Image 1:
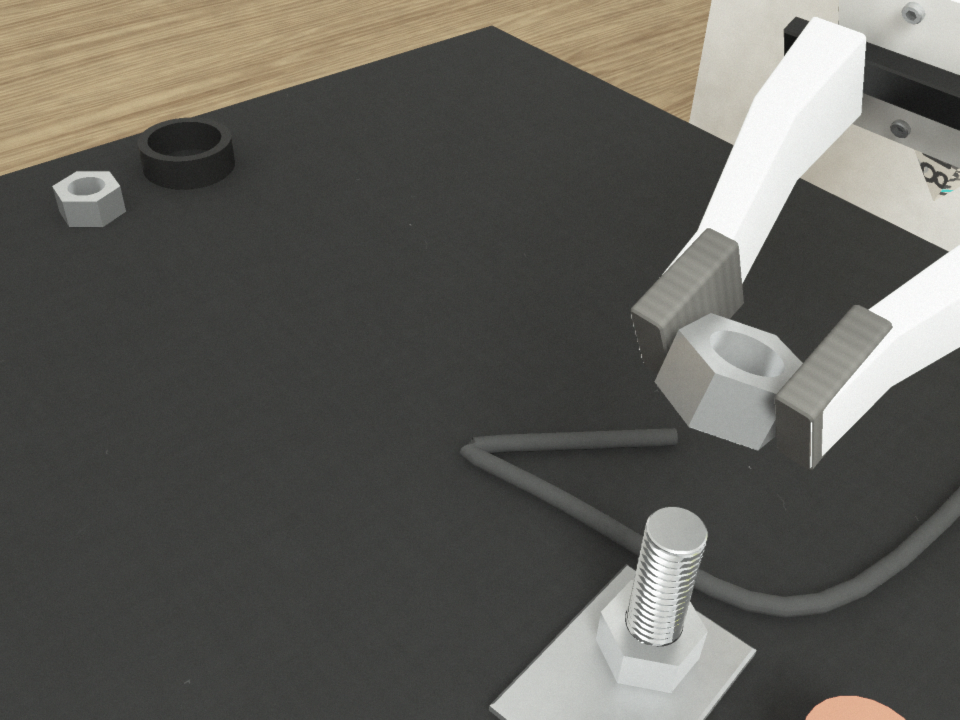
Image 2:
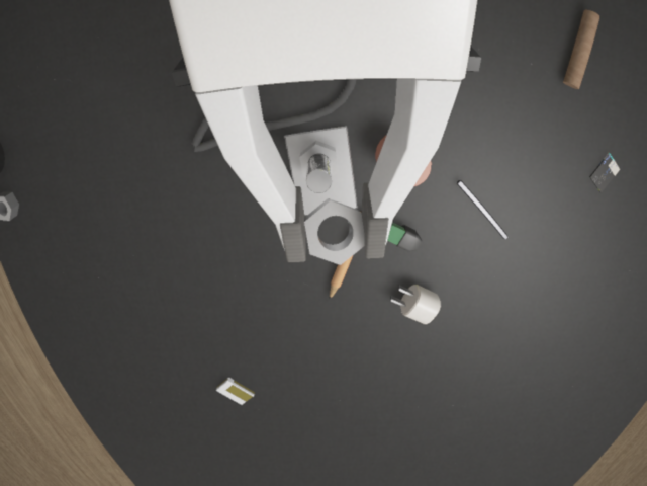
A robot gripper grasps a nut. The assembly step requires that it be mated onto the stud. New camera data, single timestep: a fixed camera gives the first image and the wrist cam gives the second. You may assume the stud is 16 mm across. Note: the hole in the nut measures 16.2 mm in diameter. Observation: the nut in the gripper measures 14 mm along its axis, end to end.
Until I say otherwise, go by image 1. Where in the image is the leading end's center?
[720, 405]

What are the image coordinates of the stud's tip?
[677, 528]

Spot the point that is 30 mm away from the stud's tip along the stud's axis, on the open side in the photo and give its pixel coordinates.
[698, 444]

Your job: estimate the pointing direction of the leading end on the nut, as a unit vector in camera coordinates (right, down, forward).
[-0.28, 0.80, 0.52]

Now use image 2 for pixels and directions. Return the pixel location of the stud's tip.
[318, 181]

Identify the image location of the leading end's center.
[332, 228]

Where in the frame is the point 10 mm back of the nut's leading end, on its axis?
[334, 232]

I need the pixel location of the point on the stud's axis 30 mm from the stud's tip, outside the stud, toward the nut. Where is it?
[318, 199]

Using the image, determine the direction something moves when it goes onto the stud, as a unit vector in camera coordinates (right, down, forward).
[0.00, -0.47, 0.88]

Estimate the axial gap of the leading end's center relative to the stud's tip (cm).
5.1

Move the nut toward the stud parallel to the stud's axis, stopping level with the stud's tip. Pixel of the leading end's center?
[330, 192]

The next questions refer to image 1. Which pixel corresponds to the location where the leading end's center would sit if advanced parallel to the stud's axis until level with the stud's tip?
[680, 559]

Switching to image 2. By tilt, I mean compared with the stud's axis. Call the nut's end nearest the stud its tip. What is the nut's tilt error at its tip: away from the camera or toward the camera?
The tip is off by 16° away from the camera.

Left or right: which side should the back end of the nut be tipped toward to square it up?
Left

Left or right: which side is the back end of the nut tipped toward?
Right

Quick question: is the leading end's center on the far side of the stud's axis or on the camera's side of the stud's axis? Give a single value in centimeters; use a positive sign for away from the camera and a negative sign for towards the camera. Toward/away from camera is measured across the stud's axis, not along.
0.7

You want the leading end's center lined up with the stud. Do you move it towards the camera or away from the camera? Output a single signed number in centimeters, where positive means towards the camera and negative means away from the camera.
0.7

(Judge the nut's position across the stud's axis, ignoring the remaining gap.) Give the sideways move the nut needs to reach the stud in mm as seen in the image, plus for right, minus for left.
-7 mm

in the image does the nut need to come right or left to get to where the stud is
left
